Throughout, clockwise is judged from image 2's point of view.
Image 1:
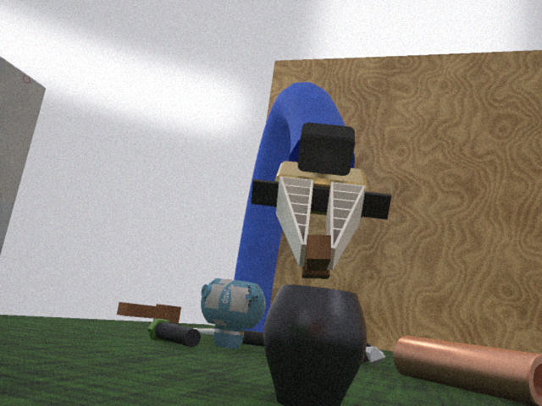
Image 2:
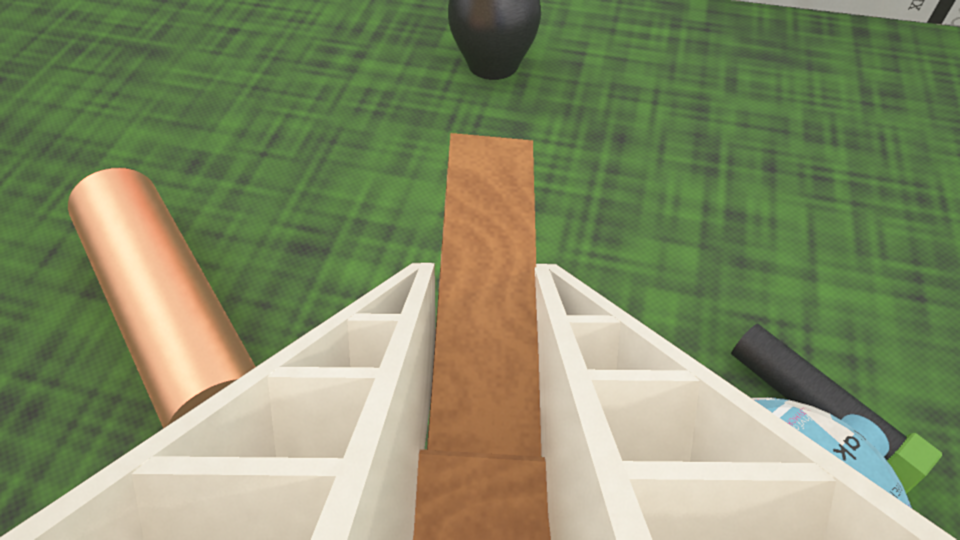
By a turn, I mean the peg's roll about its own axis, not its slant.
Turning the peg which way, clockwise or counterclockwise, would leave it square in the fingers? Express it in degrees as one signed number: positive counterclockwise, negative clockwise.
6

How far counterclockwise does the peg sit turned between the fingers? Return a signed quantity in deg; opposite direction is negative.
-6
